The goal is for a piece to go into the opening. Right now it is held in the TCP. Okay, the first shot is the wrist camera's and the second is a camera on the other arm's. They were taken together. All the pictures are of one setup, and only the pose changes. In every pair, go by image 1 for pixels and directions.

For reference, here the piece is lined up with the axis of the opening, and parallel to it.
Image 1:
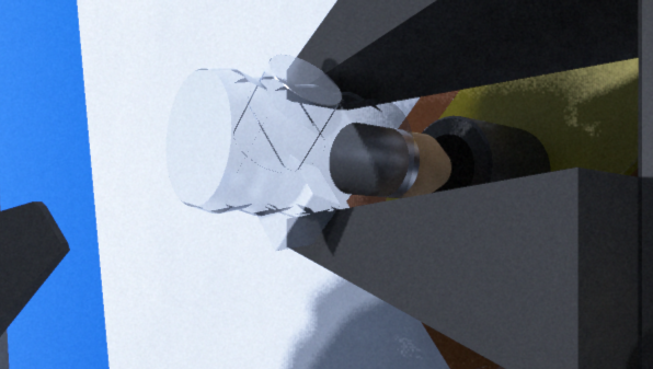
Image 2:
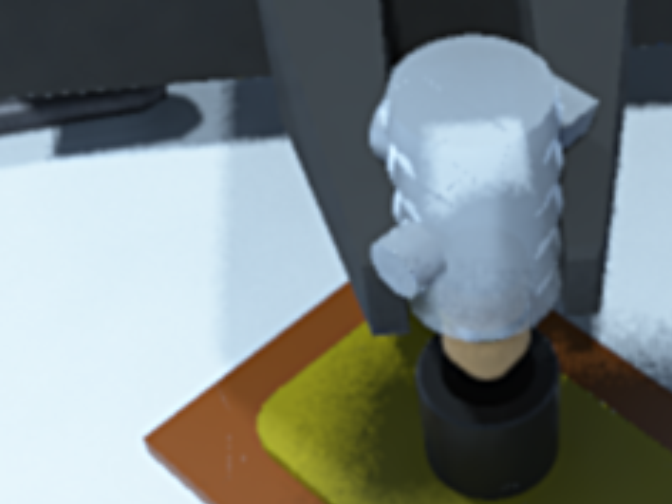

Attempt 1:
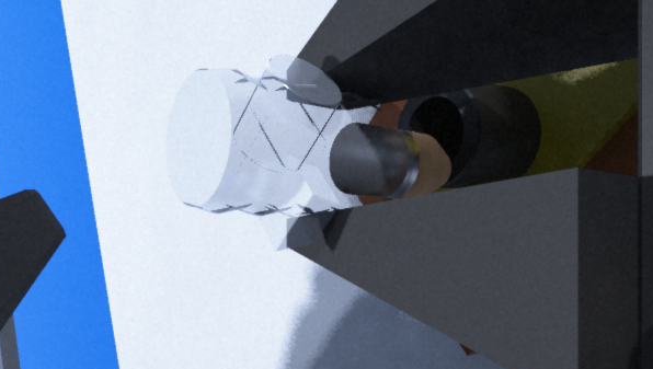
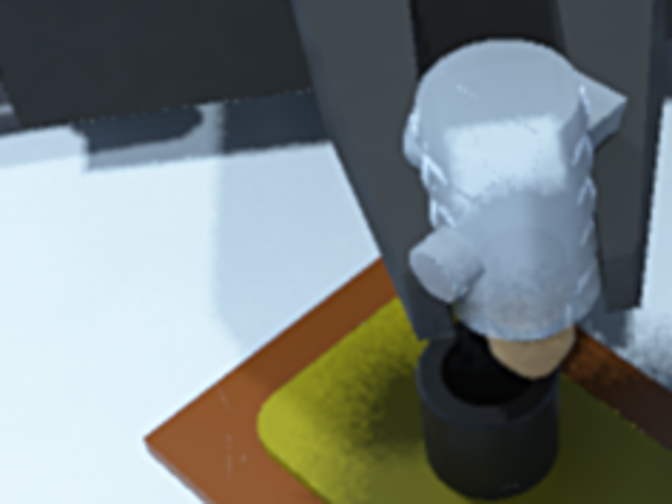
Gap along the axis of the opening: 0.3 mm

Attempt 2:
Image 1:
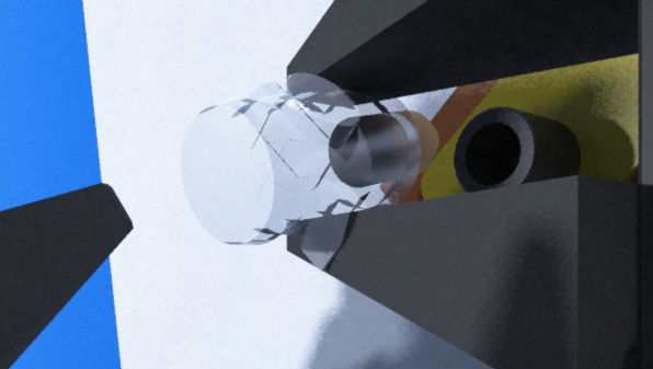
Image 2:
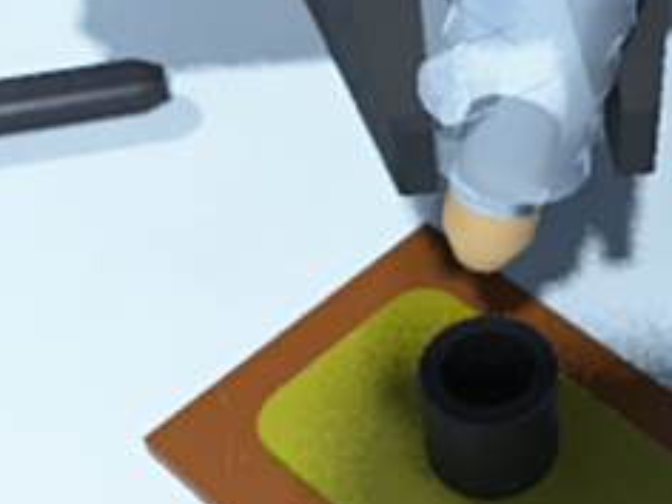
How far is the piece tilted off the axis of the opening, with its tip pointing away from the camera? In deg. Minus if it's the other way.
+9.1
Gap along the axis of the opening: 19.0 mm
